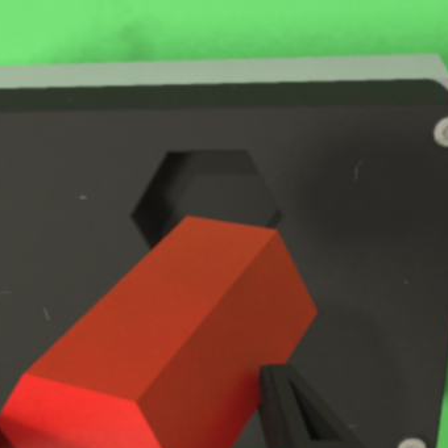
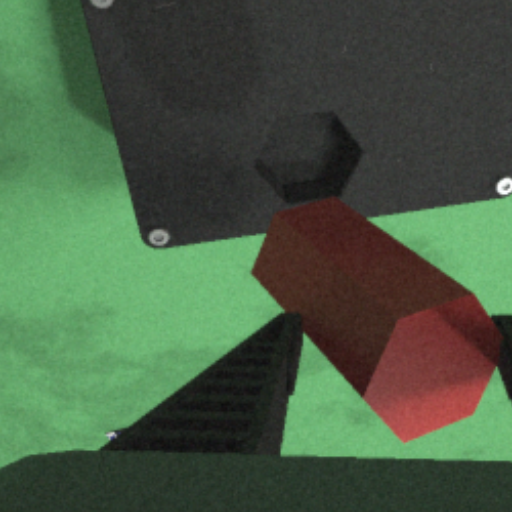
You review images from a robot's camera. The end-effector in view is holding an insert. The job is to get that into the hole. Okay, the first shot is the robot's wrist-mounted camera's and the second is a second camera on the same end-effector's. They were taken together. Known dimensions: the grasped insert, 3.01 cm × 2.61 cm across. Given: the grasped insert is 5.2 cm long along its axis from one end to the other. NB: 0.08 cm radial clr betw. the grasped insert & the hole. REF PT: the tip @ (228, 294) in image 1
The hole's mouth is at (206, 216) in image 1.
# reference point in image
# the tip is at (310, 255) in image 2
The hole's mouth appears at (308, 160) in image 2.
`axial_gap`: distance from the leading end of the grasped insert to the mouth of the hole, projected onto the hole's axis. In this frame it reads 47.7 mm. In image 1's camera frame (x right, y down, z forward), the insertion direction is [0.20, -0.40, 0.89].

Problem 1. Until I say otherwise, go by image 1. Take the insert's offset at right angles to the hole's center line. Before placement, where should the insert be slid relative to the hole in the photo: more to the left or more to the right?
It should be slid more to the left.

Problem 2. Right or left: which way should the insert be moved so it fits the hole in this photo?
left

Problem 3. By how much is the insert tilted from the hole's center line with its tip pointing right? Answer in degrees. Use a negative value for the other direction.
17

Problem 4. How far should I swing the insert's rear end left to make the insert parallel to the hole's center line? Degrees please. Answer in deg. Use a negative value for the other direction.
-17

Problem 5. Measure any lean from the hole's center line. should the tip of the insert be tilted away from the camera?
yes

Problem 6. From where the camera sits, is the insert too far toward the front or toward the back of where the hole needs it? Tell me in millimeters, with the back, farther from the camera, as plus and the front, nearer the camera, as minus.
-1 mm

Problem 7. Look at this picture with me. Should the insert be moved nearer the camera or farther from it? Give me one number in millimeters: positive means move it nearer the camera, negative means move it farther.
-1 mm

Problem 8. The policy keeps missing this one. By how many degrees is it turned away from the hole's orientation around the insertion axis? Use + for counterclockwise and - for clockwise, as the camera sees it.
-2°

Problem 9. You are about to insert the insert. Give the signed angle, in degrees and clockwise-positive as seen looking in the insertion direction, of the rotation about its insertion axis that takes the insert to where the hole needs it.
-2°
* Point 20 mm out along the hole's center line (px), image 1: (200, 244)
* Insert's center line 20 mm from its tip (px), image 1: (181, 351)
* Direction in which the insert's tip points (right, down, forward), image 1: [0.49, -0.48, 0.73]
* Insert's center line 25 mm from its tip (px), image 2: (362, 301)
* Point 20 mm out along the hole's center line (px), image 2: (319, 194)
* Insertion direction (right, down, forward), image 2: [-0.13, -0.53, 0.84]
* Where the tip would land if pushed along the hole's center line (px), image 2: (287, 162)
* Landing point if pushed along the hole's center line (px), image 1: (235, 217)
